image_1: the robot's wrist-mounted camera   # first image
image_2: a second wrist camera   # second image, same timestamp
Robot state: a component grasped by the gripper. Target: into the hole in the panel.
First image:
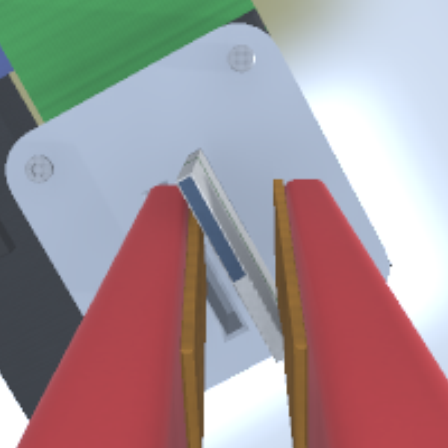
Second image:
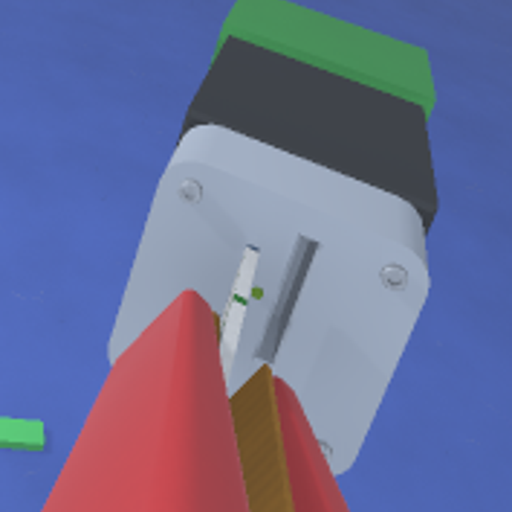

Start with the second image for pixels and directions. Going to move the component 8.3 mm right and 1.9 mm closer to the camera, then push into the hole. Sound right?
Yes. It's already straight, so go ahead.
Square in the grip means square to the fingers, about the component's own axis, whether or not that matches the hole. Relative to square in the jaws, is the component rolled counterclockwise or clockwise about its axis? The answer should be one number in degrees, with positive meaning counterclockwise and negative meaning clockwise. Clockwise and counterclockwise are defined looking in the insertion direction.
26
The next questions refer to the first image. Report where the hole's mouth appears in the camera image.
(196, 262)
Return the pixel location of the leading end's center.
(234, 222)
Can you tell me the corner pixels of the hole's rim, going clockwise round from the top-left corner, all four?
(147, 195), (164, 186), (243, 328), (227, 336)
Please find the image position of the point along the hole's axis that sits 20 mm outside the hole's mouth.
(190, 294)
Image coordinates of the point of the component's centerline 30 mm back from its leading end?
(234, 266)
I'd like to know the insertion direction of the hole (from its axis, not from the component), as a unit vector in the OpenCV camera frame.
[-0.01, -0.14, 0.99]
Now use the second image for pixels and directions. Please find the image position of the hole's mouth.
(286, 304)
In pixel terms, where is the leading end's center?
(232, 305)
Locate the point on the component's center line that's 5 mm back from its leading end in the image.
(227, 325)
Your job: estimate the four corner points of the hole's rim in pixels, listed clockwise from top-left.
(301, 239), (318, 246), (271, 367), (255, 359)
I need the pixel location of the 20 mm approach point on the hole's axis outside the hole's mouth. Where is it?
(270, 396)
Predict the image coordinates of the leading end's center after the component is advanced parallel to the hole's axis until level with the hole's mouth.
(234, 297)
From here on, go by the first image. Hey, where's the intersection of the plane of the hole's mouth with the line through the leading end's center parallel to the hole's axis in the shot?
(234, 220)
